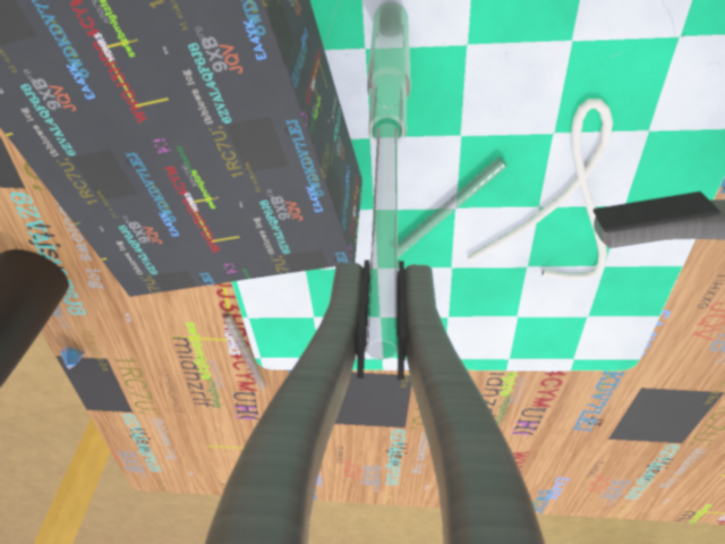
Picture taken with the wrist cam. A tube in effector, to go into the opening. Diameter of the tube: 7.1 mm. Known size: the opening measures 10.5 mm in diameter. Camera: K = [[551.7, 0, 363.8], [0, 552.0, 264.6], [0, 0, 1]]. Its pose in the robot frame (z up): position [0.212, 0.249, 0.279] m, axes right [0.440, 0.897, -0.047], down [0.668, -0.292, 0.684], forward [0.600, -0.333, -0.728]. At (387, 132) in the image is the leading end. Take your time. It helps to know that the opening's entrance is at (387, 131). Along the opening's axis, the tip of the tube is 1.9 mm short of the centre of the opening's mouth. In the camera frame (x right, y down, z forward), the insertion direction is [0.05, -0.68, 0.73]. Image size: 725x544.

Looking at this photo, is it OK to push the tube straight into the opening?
Yes. It's lined up and straight, so guide it straight in.
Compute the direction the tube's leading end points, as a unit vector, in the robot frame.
[0.00, 0.00, -1.00]
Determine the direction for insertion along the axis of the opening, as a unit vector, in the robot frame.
[0.00, 0.00, -1.00]
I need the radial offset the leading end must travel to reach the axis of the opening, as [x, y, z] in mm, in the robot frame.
[0.6, -0.4, 0.0]
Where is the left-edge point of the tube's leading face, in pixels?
(377, 132)
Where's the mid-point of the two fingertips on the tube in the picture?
(383, 278)
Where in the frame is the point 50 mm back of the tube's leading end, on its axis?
(384, 224)
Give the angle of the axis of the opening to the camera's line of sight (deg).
30°
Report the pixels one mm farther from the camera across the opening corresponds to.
2.6
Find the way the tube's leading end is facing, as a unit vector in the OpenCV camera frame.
[0.04, -0.68, 0.73]
